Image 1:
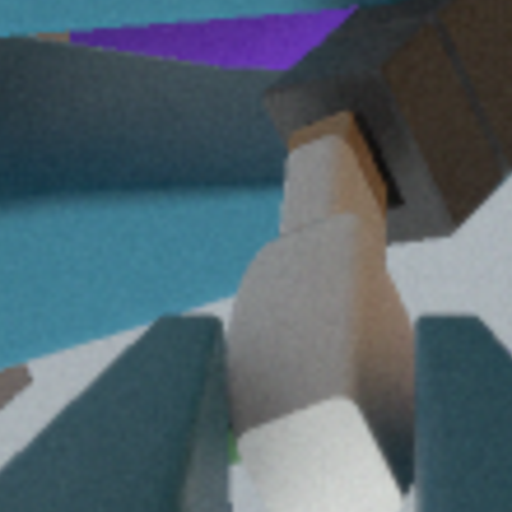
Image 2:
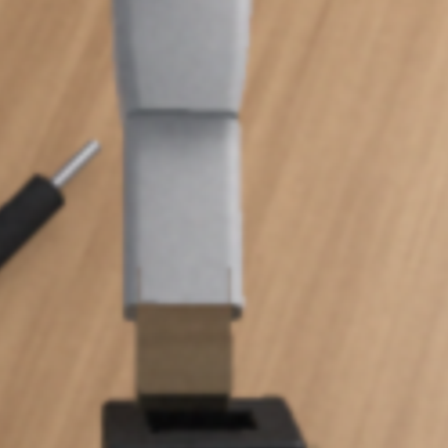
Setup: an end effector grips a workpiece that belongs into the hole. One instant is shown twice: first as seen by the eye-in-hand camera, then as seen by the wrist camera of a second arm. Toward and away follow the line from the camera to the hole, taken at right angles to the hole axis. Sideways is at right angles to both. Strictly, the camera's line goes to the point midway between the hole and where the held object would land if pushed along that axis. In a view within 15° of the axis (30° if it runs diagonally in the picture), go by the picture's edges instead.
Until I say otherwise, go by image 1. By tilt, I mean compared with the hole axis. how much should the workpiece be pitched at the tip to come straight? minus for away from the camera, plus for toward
+30°
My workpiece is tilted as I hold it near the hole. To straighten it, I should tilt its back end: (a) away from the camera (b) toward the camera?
a
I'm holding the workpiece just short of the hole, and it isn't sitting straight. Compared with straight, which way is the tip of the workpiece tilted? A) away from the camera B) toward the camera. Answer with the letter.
A
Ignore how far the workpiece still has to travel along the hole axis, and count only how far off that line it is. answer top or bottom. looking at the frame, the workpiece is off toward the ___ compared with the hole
top
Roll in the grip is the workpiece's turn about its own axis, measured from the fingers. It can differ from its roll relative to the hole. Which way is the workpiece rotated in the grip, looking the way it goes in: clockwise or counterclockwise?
counterclockwise
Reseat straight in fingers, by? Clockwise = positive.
+23°
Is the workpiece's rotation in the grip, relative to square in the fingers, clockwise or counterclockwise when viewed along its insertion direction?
Counterclockwise
